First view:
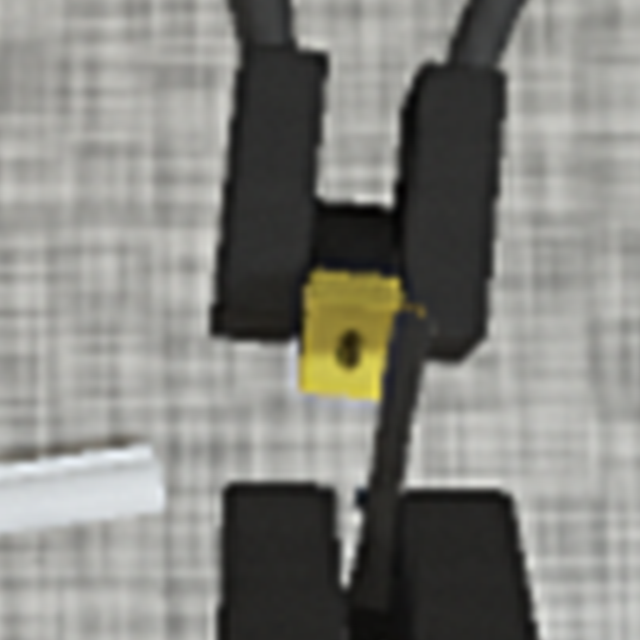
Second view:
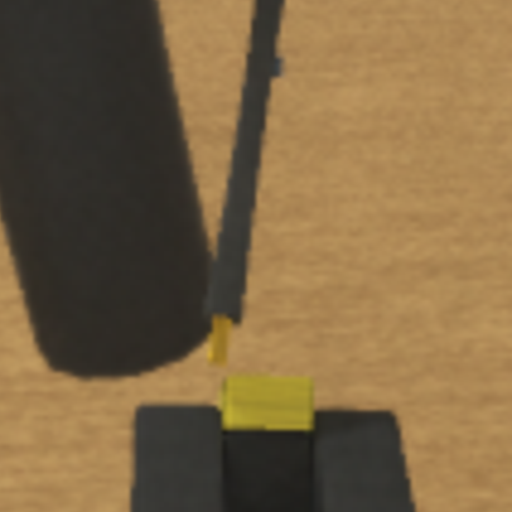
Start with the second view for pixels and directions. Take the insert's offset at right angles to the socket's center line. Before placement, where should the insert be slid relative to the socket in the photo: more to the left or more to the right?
It should be slid more to the right.
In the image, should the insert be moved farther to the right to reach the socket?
Yes
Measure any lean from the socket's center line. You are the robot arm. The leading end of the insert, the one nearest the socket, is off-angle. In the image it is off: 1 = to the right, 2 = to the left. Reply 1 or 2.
2
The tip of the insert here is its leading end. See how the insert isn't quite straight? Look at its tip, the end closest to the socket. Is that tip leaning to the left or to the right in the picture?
Left
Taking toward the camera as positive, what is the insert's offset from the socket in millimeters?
5.2 mm
